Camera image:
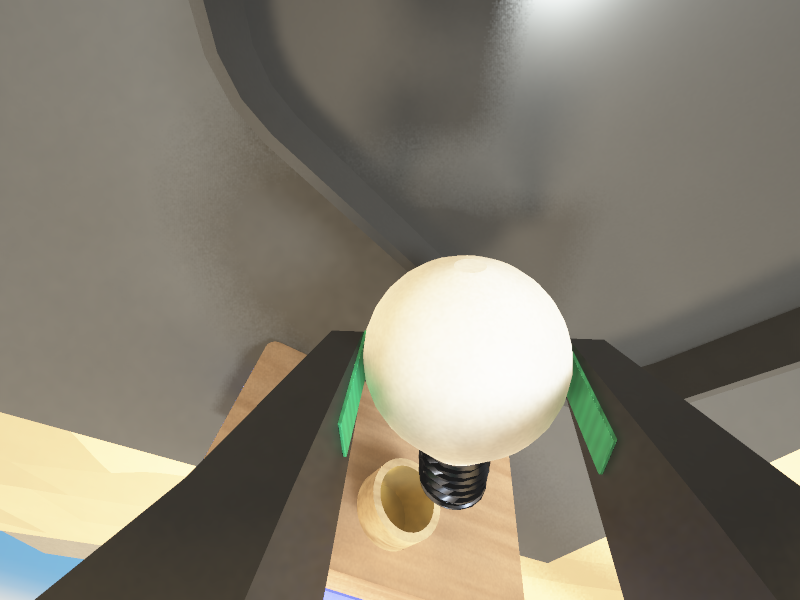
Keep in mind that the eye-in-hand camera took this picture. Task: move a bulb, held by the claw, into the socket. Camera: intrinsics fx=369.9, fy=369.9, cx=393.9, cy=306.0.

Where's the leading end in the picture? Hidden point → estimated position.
(452,478)
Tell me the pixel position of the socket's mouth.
(407,497)
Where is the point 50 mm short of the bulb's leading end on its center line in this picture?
(466,308)
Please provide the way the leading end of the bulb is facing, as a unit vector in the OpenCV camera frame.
[0.03, 0.85, 0.52]
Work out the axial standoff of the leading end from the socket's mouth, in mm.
22.4 mm
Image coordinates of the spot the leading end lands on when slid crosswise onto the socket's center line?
(452,470)
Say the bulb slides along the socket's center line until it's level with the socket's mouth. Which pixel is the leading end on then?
(406,505)
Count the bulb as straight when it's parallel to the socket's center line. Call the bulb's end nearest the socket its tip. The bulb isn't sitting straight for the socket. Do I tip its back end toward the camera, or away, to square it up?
Away
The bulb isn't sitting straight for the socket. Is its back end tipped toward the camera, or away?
Toward
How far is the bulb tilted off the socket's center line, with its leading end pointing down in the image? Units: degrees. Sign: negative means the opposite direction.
+27
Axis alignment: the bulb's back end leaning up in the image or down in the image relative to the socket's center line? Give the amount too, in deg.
Up, 27°
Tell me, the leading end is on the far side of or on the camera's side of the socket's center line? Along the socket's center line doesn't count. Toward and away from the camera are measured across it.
Camera's side
